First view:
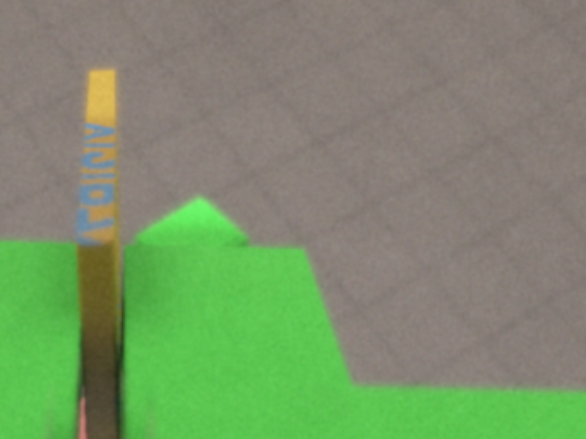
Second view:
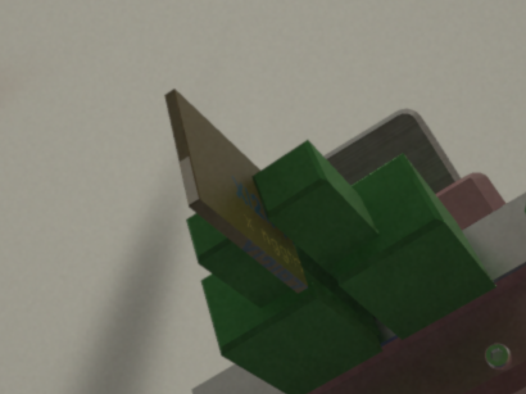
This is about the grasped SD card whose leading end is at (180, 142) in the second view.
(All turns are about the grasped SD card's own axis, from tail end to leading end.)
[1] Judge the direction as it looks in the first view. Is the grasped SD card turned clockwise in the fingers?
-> No
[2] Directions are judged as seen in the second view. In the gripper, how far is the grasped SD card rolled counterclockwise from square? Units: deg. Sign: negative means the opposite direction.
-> -3
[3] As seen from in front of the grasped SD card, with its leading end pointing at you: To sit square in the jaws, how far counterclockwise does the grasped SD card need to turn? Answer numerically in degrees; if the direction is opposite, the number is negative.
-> 3
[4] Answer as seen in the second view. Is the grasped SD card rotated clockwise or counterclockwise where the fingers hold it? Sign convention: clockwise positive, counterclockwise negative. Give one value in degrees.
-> 3
